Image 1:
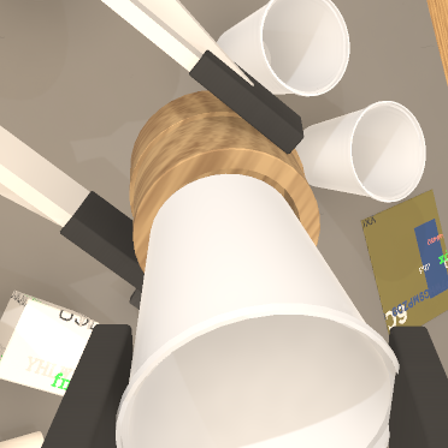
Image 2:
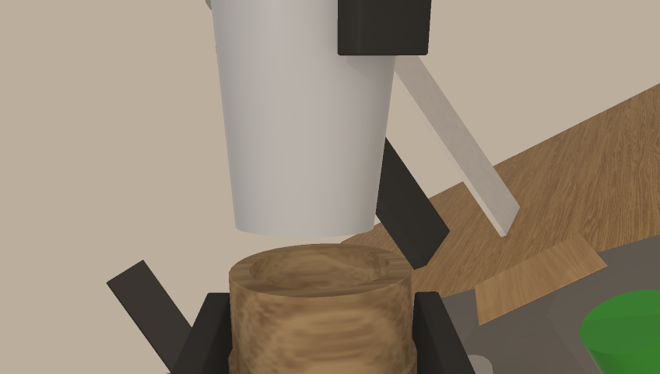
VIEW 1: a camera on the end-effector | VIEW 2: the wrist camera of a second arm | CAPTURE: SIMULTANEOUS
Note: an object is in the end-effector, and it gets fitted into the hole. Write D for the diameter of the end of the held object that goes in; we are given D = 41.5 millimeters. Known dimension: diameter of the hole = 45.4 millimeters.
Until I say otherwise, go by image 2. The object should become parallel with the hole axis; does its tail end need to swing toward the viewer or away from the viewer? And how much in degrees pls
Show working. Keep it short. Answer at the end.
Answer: If it were straight, the object would be seen about 79° from end-on
It's seen about 82° from end-on
Its tail end leans 82 - 79 = 3° away from the viewer, so its leading end points toward the viewer
Answer: Toward, 3°
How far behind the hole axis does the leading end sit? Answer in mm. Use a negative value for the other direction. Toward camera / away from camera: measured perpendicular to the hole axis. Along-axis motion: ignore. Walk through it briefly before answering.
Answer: Image 2: leading end at (305, 225), hole at (320, 265)
Image 1: leading end at (223, 237), hole at (228, 234)
Let g be the gap along the axis, d the offset away from image 2's camera, and s the offset to the right in image 2
s ≈ -4.4 mm
In image 2 it looks 12.0 mm out along the axis: 0.96 g + 0.29 d = 12.0
In image 1 it looks -1.6 mm across the axis (right is positive): 0.66 d - 0.75 s = -1.6
Solving: g = 14.7 mm, d = -7.4 mm
Answer: -7.4
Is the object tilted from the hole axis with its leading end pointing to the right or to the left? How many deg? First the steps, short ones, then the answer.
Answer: Leading end at (305, 225)
50 mm back along its center line: (307, 57)
If it were straight, that would be at (299, 55)
The difference has a component of 7.6 px to the right
At about 3.41 px/mm, that's 7.6 / 3.41 = 2.2 mm
Its tail end leans asin(2.2 / 50) = 3° that way, so its leading end points to the left
Answer: Left, 3°
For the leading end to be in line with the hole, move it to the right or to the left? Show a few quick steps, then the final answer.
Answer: Leading end at (305, 225), hole at (320, 265)
Gap along the axis ≈ 14.7 mm
Pushed straight in, it lands at (306, 272)
Its miss has a component of 13.9 px to the left
Scale that way ≈ 3.17 px/mm
Offset = 13.9 / 3.17 = 4.4 mm
Answer: Right
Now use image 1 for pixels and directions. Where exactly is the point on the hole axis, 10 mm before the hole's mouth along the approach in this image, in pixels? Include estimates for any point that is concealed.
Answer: (232, 251)
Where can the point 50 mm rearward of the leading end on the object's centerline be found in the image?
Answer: (252, 365)
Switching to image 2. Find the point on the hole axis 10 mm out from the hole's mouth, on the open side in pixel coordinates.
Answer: (319, 234)
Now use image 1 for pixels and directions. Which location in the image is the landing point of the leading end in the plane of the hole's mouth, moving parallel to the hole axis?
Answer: (218, 212)
